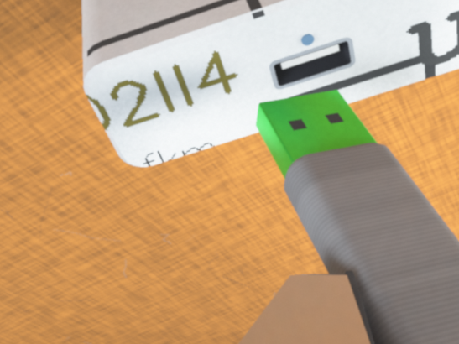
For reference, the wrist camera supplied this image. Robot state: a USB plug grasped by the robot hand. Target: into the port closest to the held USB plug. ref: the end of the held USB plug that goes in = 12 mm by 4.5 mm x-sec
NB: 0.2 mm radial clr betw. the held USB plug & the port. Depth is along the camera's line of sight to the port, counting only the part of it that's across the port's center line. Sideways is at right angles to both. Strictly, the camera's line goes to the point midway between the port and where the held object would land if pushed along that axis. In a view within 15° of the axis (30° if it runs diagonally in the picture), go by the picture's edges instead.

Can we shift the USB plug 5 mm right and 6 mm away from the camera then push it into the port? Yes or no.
No. Swing the USB plug's back end 6.2 degrees left and 4.1 degrees towards the camera, pivoting on its tip. Twist it 18.2 degrees counterclockwise, as seen from its back end. Then make that move, and guide it straight in.

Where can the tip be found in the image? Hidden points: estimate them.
[296, 107]

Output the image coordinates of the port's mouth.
[312, 63]

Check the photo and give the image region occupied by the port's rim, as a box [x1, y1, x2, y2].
[273, 40, 351, 86]

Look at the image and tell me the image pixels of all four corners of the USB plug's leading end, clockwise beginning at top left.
[258, 101], [337, 88], [332, 112], [254, 125]

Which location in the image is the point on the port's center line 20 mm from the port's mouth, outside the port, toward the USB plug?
[357, 148]

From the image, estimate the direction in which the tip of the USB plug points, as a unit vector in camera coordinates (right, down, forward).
[-0.24, -0.61, 0.75]

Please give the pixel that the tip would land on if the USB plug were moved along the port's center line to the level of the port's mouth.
[271, 52]

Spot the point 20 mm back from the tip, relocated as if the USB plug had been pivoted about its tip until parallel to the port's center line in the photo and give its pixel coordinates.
[345, 217]
